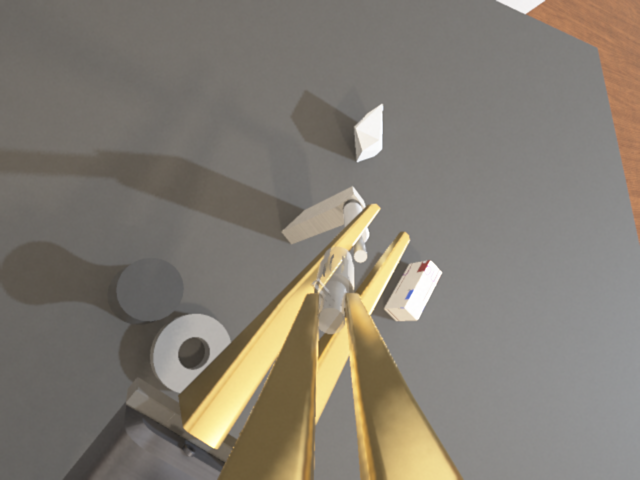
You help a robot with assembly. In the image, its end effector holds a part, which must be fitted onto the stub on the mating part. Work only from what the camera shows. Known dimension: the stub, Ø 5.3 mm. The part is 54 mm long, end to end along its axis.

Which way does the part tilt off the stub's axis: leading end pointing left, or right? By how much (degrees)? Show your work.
Leading end at (337, 259)
50 mm back along its center line: (331, 315)
If it were straight, that would be at (338, 315)
The difference has a component of 6.9 px left
At about 3.39 px/mm, that's 6.9 / 3.39 = 2.0 mm
Its tail end leans asin(2.0 / 50) = 2° that way, so its leading end points right
=> 2 degrees right

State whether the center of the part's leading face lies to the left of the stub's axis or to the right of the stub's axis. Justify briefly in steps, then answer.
Leading end at (337, 259), stub at (360, 256)
Gap along the axis ≈ 4.0 mm
Pushed straight on, it lands at (337, 256)
Its miss has a component of 23.0 px left
Scale that way ≈ 2.41 px/mm
Offset = 23.0 / 2.41 = 9.5 mm
=> Left
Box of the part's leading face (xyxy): [323, 246, 351, 273]
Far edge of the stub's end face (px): (361, 262)
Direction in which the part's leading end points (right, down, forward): [0.06, -0.27, 0.96]
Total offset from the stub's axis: 9.6 mm
